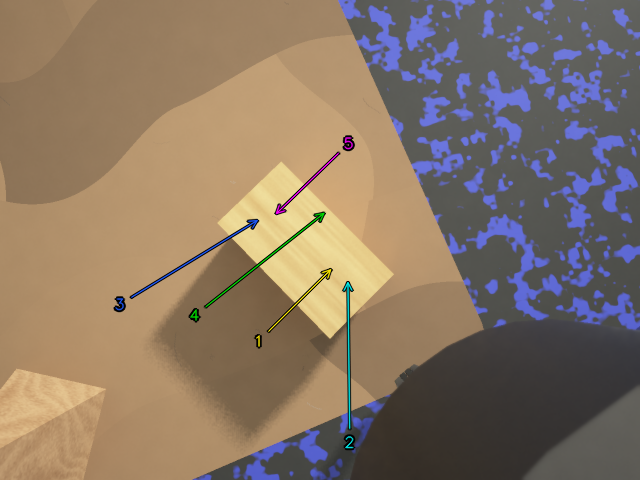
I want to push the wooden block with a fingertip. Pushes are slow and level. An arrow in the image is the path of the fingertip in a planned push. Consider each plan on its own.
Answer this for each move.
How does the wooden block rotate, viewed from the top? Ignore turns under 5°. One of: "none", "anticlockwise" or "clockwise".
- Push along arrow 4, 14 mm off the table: clockwise
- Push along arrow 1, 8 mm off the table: anticlockwise
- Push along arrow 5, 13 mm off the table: anticlockwise
